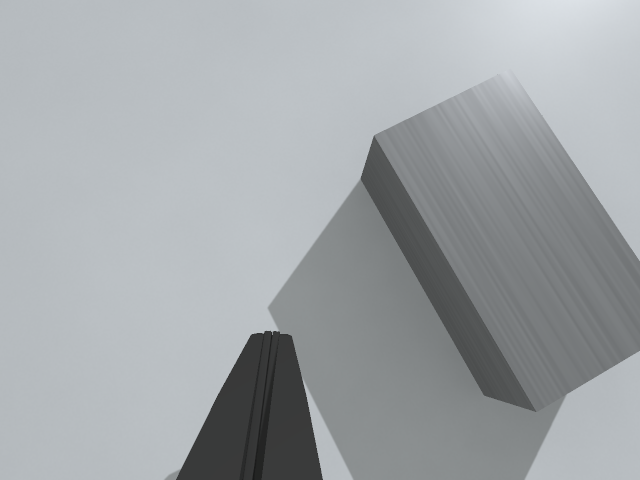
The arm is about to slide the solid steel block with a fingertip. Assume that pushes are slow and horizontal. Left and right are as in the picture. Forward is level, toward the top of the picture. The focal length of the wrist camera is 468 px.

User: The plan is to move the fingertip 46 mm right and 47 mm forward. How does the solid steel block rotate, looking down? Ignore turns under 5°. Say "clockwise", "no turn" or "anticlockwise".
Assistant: clockwise
